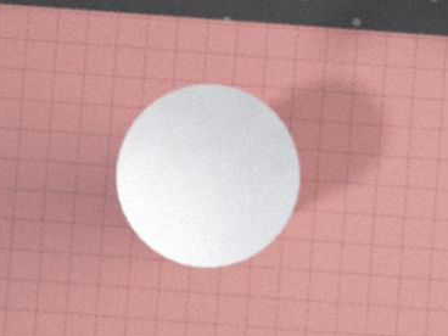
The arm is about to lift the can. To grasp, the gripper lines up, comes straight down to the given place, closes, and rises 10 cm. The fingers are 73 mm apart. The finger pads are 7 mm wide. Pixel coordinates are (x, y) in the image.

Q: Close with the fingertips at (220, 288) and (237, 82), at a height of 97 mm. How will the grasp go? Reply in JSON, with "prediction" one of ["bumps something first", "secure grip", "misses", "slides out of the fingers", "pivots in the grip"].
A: {"prediction": "secure grip"}
